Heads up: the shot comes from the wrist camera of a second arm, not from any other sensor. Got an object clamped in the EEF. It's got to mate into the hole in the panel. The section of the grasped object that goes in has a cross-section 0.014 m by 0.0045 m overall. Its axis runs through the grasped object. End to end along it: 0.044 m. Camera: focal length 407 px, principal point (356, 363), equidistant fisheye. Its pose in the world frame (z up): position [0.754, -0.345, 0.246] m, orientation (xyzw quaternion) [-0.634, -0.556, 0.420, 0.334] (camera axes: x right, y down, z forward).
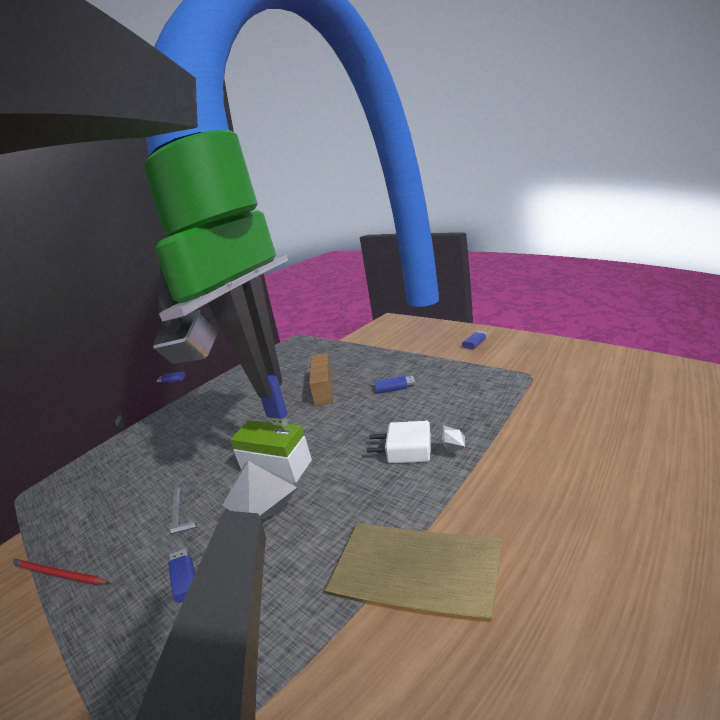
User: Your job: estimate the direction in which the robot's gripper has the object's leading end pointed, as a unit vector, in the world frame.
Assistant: [-0.03, 0.00, -1.00]

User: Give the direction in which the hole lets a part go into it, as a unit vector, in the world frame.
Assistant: [0.00, 0.00, -1.00]

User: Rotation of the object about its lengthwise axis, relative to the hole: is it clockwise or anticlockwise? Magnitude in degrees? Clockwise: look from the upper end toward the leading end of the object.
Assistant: 0°

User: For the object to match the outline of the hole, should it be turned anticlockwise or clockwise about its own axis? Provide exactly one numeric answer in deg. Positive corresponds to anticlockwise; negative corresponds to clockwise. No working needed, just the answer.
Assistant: 0

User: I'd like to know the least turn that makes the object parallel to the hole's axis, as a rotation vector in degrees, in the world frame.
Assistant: [0, -2, 0]

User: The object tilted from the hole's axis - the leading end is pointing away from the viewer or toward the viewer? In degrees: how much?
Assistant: Away, 2°

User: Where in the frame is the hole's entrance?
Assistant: (282, 431)

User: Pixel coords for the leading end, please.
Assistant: (279, 424)

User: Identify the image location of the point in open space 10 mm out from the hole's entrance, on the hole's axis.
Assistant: (279, 421)

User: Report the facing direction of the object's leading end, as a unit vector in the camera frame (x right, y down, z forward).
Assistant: [0.16, 0.88, 0.45]

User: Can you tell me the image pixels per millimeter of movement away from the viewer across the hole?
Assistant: 0.6

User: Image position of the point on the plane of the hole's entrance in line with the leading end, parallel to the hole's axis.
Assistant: (282, 431)
